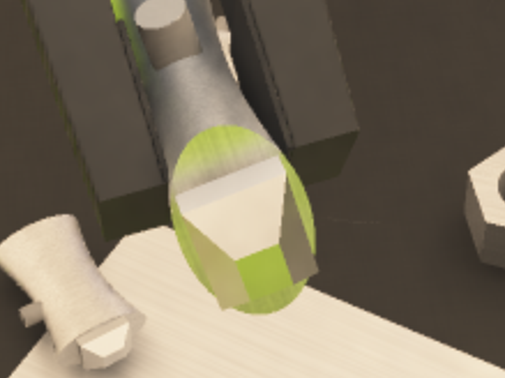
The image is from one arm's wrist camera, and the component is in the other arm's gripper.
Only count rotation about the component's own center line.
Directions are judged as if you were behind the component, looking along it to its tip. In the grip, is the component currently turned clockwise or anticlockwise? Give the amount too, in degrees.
clockwise, 8 deg
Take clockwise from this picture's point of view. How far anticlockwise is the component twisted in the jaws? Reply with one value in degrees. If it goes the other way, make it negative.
8
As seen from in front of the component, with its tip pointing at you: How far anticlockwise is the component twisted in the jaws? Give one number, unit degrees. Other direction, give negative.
8
